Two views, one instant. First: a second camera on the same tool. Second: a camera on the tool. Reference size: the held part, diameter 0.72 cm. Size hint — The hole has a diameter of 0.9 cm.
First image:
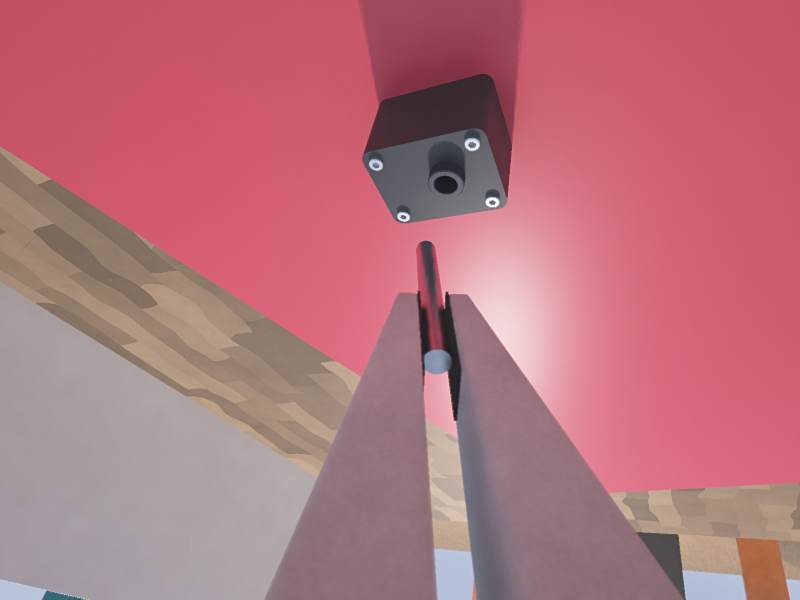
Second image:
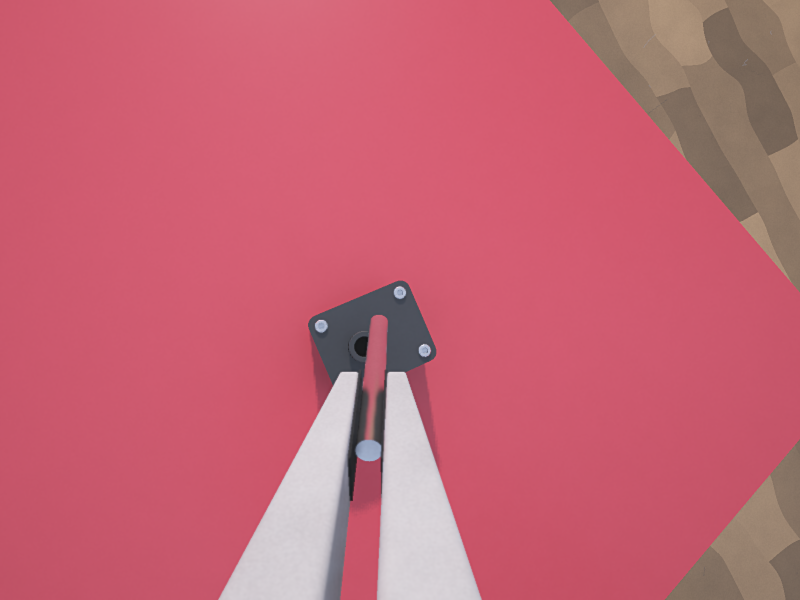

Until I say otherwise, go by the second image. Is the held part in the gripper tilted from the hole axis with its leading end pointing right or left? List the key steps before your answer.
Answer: Leading end at (379, 322)
50 mm back along its center line: (373, 395)
If it were straight, that would be at (398, 317)
The difference has a component of 22.3 px left
At about 3.24 px/mm, that's 22.3 / 3.24 = 6.9 mm
Its rear end leans asin(6.9 / 50) = 8° that way, so its leading end points right
=> right
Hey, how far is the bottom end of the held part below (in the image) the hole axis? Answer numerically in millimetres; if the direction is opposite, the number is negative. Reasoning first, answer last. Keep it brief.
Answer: Leading end at (379, 322), hole at (364, 346)
Gap along the axis ≈ 24.8 mm
Pushed straight in, it lands at (372, 324)
Its miss has a component of 22.0 px up in the image
Scale that way ≈ 2.28 px/mm
Offset = 22.0 / 2.28 = 9.6 mm
=> -9.6
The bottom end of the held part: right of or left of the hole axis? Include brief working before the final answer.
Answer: Leading end at (379, 322), hole at (364, 346)
Gap along the axis ≈ 24.8 mm
Pushed straight in, it lands at (372, 324)
Its miss has a component of 7.6 px right
Scale that way ≈ 2.27 px/mm
Offset = 7.6 / 2.27 = 3.3 mm
=> right
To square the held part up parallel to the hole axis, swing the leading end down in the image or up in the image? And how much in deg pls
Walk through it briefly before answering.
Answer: Leading end at (379, 322)
50 mm back along its center line: (373, 395)
If it were straight, that would be at (398, 317)
The difference has a component of 78.9 px down in the image
At about 3.29 px/mm, that's 78.9 / 3.29 = 24.0 mm
Its rear end leans asin(24.0 / 50) = 29° that way, so its leading end points up in the image
=> 29° down
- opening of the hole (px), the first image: (445, 185)
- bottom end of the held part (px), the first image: (425, 249)
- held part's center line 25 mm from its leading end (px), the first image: (428, 277)
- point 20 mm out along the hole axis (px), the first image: (438, 223)
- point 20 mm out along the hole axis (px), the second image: (369, 347)
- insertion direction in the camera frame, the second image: [-0.16, 0.07, 0.98]
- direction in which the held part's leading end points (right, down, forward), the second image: [0.00, -0.41, 0.91]
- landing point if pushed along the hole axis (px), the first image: (435, 202)
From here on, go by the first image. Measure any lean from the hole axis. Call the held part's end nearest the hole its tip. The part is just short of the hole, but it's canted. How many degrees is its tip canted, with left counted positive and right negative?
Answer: +6°
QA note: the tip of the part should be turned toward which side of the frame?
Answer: Right
